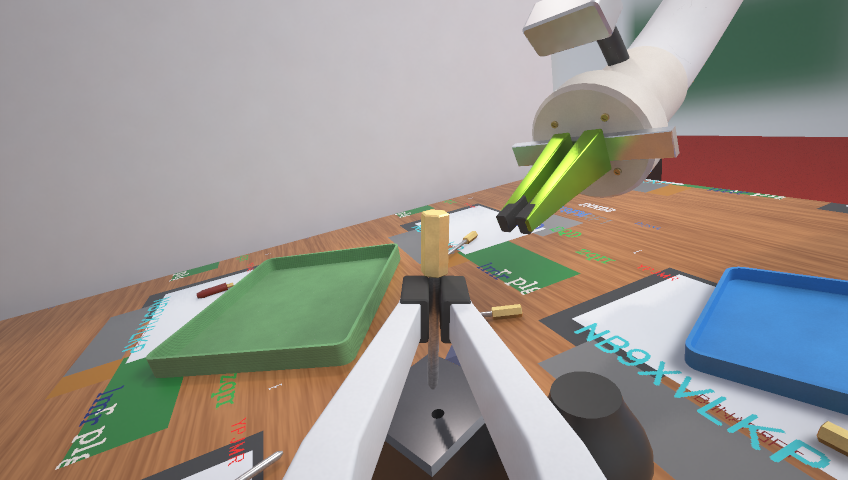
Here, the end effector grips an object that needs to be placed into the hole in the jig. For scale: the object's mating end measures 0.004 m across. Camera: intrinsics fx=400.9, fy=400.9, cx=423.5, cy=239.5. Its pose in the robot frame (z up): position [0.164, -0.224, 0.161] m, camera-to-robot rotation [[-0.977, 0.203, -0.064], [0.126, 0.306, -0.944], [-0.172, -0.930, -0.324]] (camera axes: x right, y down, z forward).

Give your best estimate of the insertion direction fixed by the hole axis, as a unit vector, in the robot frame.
[0.00, 0.00, -1.00]

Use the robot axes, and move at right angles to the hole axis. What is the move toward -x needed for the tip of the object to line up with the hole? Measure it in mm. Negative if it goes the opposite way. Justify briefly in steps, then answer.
Move to the right ≈ 0.0 mm, along [-1.00, 0.01, 0.00]
Move away from the viewer ≈ -4.2 mm, along [-0.01, -1.00, 0.00]
x: 0.0 × -1.0 + -4.2 × -0.01 = 0.0 mm
Answer: 0.0

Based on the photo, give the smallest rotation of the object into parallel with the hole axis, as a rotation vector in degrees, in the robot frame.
[0, 10, 0]

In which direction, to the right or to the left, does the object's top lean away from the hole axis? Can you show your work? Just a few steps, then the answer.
Tip at x=432, y=388
50 mm back along its center line: x=434, y=265
If it were straight, that would be at x=408, y=269
The difference has a component of 26.3 px to the right
At about 2.93 px/mm, that's 26.3 / 2.93 = 9.0 mm
Its top leans asin(9.0 / 50) = 10° that way, so its tip points to the left
Answer: right

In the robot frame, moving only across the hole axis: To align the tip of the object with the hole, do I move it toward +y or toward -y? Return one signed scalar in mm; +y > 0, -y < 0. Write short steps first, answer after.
Move to the right ≈ 0.0 mm, along [-1.00, 0.01, 0.00]
Move away from the viewer ≈ -4.2 mm, along [-0.01, -1.00, 0.00]
y: 0.0 × 0.01 + -4.2 × -1.0 = 4.2 mm
Answer: 4.2

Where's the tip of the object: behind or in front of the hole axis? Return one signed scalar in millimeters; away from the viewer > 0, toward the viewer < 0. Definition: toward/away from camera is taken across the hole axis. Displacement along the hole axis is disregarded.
4.2

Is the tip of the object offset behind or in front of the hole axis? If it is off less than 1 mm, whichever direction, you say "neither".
behind
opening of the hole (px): x=437, y=413
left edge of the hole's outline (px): x=431, y=415
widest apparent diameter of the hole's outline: 13 px
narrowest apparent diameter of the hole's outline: 10 px
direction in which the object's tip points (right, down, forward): [-0.01, 0.95, 0.30]
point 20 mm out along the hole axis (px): x=428, y=370
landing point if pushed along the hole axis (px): x=436, y=406
